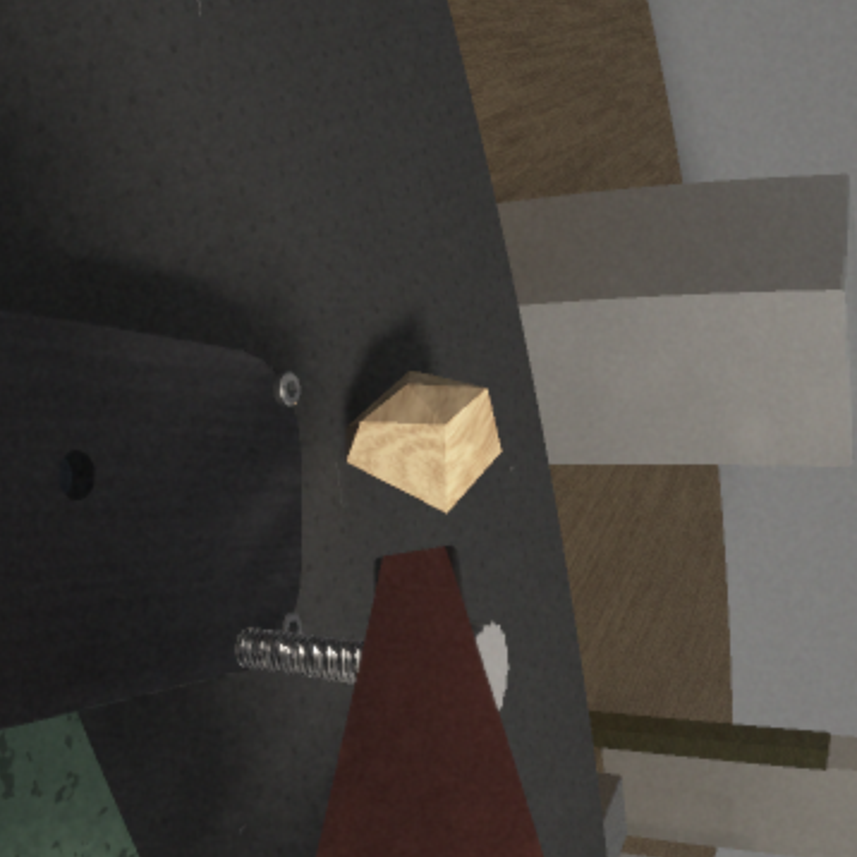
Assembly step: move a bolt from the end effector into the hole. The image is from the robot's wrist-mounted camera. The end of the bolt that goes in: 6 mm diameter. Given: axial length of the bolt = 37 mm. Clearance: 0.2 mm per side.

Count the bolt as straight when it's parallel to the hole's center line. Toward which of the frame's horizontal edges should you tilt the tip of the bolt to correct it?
Toward the bottom edge

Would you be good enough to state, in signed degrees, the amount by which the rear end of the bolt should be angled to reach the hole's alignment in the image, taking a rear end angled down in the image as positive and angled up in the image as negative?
-2°

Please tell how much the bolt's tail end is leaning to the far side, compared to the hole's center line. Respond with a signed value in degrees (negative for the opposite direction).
2

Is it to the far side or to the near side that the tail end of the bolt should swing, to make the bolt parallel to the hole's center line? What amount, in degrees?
2° to the near side

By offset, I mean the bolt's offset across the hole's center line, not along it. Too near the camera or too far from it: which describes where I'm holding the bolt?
Too far from it.

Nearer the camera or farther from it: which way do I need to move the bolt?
Nearer the camera.

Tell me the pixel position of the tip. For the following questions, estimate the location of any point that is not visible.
[245, 647]

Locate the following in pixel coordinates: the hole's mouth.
[76, 475]

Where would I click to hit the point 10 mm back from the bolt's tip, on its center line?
[304, 655]

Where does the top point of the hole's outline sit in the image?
[78, 450]

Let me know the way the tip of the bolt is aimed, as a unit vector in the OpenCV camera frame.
[-0.86, -0.08, 0.50]

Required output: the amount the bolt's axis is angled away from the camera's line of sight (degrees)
55

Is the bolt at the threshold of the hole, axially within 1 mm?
no

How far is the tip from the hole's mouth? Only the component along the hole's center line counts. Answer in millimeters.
7.2 mm

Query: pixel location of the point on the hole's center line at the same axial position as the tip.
[117, 473]

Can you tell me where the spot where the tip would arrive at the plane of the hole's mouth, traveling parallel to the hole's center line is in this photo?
[207, 643]
